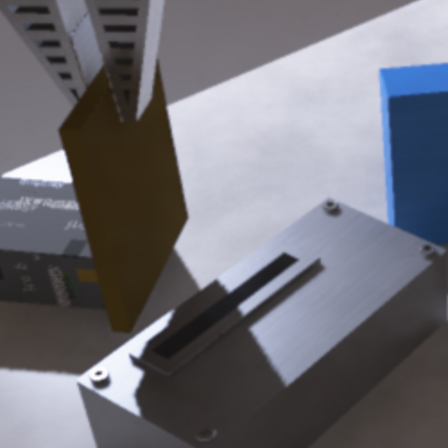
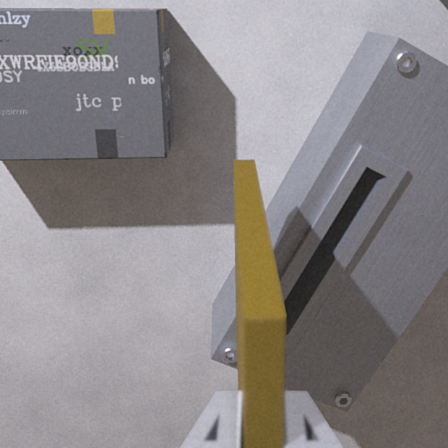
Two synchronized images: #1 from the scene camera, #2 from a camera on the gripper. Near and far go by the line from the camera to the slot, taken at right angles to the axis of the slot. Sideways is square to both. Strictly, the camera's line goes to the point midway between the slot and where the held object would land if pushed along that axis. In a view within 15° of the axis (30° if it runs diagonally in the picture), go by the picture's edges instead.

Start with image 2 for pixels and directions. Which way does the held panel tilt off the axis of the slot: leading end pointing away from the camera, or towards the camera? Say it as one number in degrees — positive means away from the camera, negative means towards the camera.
0
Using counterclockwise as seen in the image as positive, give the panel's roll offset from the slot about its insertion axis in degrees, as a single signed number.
28
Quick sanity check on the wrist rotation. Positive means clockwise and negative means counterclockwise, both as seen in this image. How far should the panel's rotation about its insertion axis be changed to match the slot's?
28°
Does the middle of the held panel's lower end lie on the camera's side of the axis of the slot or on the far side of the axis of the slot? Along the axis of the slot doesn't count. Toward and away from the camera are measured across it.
camera's side
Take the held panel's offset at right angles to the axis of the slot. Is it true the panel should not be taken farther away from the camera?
No
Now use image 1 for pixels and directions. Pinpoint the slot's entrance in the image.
[229, 303]
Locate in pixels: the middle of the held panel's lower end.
[152, 272]
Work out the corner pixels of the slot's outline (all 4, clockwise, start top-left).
[151, 350], [284, 252], [300, 259], [167, 359]
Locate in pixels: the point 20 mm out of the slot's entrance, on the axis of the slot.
[221, 261]
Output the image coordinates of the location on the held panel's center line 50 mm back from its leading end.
[127, 159]
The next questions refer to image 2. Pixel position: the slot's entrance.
[325, 255]
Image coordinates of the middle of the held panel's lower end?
[245, 257]
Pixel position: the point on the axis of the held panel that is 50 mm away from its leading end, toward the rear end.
[253, 357]
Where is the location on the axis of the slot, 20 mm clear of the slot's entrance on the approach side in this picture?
[337, 285]
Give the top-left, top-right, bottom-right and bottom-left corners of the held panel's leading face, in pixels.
[233, 159], [254, 159], [255, 343], [236, 344]
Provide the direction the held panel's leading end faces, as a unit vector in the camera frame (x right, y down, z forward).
[-0.07, -0.31, 0.95]
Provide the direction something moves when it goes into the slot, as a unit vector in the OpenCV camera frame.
[-0.07, -0.31, 0.95]
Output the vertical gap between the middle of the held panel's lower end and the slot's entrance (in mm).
8.1 mm
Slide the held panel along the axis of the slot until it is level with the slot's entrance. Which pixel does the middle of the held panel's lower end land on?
[244, 246]
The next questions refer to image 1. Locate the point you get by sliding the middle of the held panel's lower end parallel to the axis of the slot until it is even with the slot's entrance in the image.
[156, 288]
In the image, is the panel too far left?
Yes
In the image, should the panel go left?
No
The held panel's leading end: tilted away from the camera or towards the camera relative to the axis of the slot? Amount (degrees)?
0°
